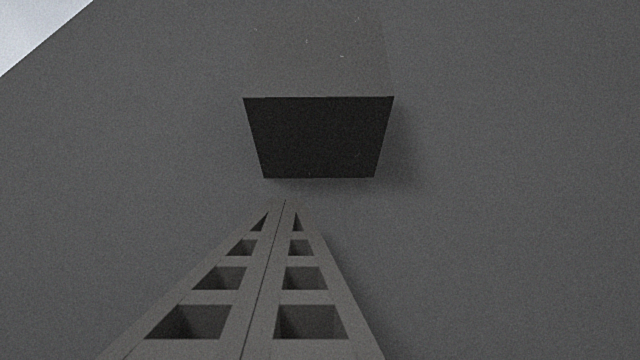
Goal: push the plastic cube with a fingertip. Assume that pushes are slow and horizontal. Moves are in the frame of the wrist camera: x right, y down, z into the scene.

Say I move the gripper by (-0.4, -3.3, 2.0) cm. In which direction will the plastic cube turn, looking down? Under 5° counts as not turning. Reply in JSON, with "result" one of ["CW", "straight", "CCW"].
{"result": "CW"}
